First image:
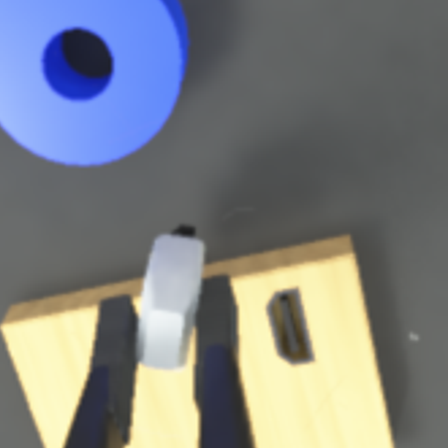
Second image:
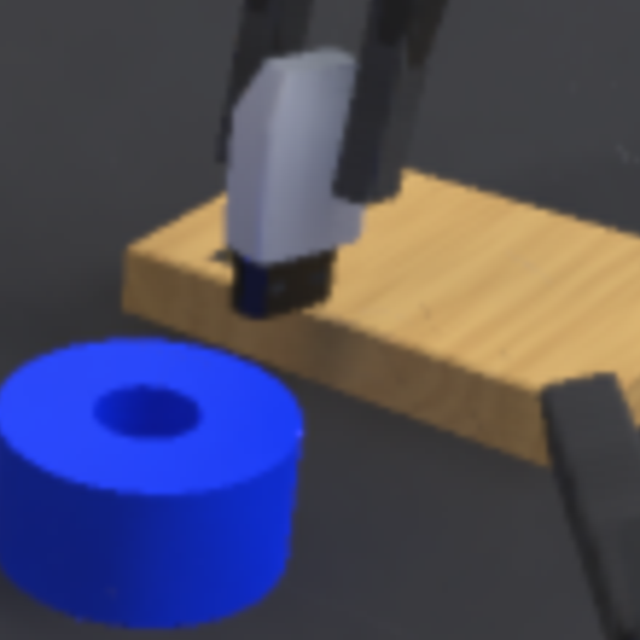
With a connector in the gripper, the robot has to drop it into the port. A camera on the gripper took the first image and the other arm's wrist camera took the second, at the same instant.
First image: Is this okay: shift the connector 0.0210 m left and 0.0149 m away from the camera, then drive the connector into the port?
Not yet. That move goes the wrong way. Turn the connector 22 deg counterclockwise, as seen from its rear end. Shift the connector 0.0210 m right and 0.0149 m away from the camera. Then slide it straight in.
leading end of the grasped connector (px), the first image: (178, 259)
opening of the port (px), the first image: (289, 328)
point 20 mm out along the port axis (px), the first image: (292, 380)
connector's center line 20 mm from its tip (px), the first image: (169, 306)
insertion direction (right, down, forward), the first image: [0.15, -0.43, 0.89]
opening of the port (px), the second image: (261, 245)
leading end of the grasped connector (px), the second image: (284, 305)
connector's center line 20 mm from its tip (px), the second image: (300, 159)
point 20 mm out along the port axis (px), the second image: (274, 109)
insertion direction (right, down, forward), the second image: [0.02, 0.84, 0.55]
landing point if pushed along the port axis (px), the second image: (281, 331)
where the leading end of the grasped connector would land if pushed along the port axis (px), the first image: (180, 251)

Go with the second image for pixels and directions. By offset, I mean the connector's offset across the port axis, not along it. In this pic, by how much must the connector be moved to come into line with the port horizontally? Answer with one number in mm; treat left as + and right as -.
+3.9 mm

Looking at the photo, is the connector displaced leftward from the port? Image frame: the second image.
No
